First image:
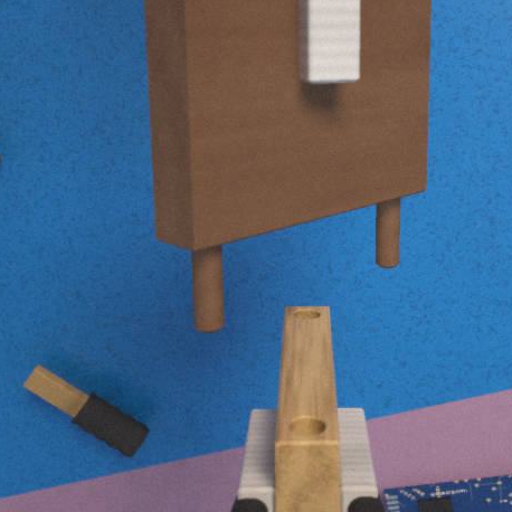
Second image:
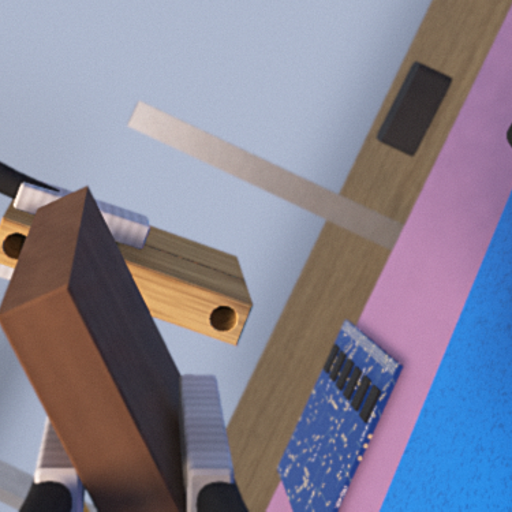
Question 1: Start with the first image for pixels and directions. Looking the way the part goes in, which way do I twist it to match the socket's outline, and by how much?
Counterclockwise, 45°
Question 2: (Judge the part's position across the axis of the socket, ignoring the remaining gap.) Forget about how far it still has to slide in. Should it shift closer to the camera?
Yes
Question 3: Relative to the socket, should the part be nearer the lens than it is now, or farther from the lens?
Nearer
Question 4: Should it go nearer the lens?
Yes
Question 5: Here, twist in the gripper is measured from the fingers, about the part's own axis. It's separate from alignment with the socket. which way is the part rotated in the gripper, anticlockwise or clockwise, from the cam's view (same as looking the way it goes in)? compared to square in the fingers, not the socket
anticlockwise
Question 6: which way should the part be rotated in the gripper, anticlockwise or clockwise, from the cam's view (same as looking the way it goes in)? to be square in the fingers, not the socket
clockwise
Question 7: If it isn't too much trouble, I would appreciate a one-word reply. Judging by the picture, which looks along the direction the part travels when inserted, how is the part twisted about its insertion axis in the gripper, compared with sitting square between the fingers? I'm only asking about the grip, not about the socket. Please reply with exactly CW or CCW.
CCW
